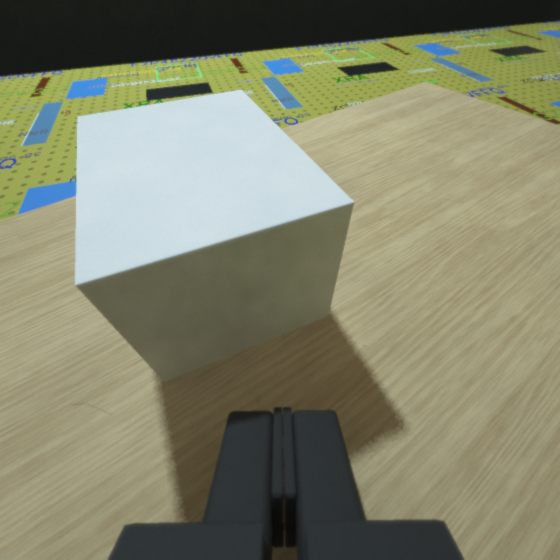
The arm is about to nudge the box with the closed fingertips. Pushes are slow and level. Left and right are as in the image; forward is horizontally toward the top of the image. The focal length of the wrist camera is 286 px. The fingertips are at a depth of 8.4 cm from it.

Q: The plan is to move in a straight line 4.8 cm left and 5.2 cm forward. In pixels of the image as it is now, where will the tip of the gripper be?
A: [163, 288]

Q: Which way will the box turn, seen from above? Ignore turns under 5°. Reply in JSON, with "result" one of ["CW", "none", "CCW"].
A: {"result": "CW"}

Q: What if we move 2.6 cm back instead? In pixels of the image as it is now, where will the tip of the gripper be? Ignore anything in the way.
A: [283, 546]

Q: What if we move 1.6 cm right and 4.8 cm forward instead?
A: [323, 295]

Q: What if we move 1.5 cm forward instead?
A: [282, 376]

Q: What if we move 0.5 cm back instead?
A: [282, 446]

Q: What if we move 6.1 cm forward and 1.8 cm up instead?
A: [281, 239]

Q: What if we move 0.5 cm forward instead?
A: [282, 409]
